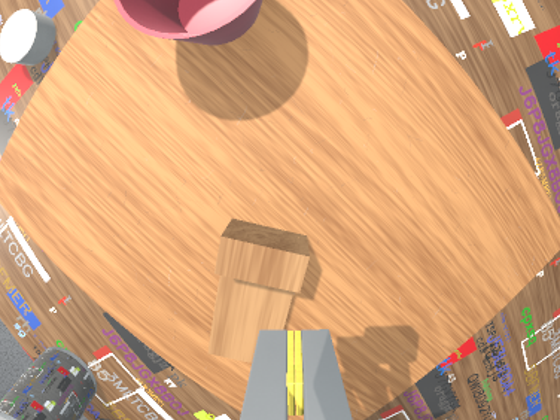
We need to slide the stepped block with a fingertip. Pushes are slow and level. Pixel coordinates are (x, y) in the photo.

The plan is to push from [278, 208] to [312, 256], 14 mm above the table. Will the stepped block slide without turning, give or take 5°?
No.
